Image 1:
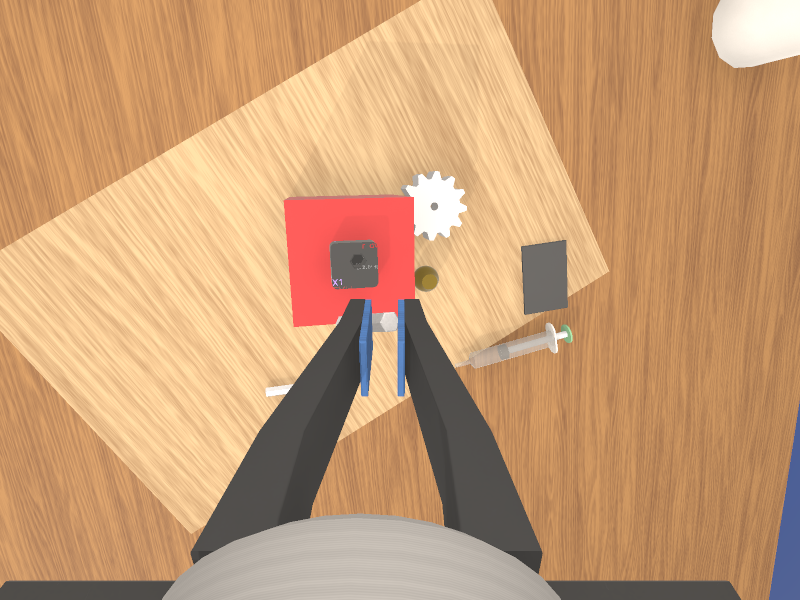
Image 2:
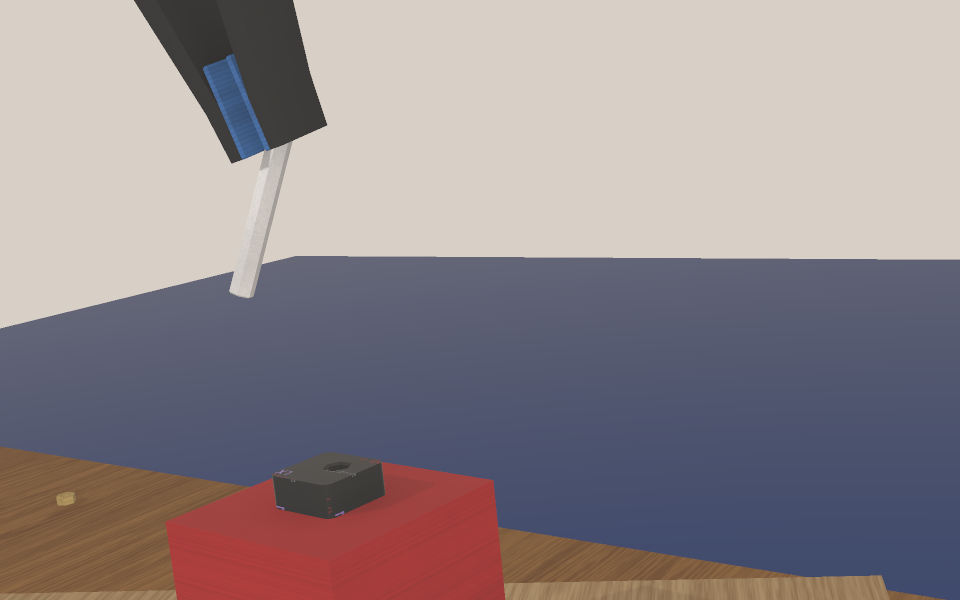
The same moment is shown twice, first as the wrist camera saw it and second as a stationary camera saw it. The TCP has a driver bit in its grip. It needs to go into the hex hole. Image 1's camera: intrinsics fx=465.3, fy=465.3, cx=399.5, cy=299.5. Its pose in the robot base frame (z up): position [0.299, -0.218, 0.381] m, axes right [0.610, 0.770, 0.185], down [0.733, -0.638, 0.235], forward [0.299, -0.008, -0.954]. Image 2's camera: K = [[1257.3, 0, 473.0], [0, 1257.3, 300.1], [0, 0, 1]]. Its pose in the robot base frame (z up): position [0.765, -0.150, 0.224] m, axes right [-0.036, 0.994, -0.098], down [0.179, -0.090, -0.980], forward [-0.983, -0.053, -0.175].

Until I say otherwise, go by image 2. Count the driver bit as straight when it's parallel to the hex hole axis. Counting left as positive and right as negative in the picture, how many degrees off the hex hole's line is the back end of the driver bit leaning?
-21°
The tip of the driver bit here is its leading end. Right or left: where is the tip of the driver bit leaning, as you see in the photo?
left
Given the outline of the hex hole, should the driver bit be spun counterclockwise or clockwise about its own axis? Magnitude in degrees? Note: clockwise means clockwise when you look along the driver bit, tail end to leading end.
0°
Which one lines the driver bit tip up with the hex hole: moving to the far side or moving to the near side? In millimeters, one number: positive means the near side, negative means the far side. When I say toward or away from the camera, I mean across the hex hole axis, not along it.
-2
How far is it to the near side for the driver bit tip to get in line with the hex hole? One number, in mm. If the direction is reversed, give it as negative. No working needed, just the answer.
-2
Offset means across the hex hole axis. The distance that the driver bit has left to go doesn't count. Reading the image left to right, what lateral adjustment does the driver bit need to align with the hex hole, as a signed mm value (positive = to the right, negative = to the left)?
+25 mm
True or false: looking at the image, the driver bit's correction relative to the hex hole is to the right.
True
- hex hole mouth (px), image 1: (358, 261)
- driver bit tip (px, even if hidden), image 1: (343, 323)
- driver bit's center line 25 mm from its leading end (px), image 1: (359, 322)
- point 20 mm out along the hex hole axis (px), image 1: (361, 266)
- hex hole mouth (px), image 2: (337, 466)
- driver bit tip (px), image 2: (241, 295)
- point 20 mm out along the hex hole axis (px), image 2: (330, 410)
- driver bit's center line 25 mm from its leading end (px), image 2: (259, 222)
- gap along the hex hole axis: 64 mm
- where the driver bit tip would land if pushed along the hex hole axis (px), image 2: (265, 478)
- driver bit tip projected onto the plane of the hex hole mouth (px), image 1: (336, 294)
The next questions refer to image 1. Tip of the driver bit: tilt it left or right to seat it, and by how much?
Right by 14°
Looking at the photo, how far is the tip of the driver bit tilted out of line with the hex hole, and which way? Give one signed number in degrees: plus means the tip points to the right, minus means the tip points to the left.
-14°
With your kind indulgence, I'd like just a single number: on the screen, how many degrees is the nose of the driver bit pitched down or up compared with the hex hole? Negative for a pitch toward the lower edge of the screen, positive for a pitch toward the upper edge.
-16°
